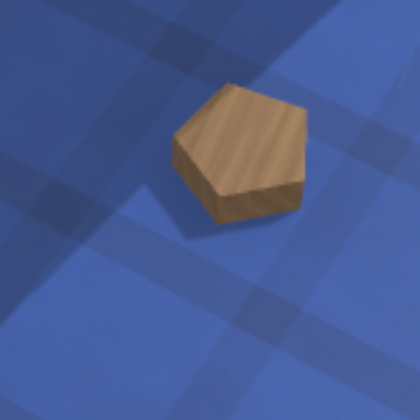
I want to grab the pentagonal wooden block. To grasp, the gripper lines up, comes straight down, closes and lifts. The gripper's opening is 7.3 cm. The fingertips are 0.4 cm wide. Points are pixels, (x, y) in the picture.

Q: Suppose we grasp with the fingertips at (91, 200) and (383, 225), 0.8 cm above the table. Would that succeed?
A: No
